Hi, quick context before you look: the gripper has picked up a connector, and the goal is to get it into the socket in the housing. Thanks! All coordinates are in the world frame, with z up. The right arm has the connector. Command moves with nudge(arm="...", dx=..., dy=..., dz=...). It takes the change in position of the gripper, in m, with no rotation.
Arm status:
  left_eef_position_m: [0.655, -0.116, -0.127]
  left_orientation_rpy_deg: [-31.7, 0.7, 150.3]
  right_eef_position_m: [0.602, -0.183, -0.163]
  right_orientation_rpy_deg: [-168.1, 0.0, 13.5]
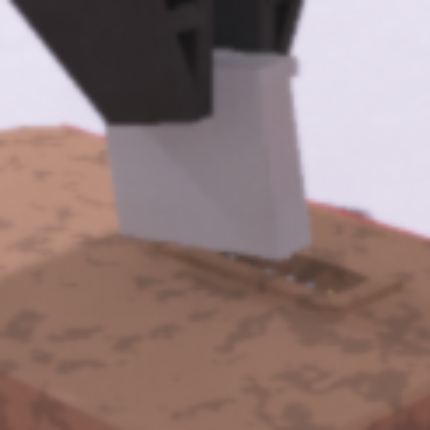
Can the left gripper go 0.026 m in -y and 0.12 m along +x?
nudge(arm="left", dx=0.120, dy=-0.026, dz=0.000)
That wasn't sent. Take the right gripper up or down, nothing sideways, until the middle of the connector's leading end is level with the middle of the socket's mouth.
nudge(arm="right", dx=0.000, dy=0.000, dz=-0.004)
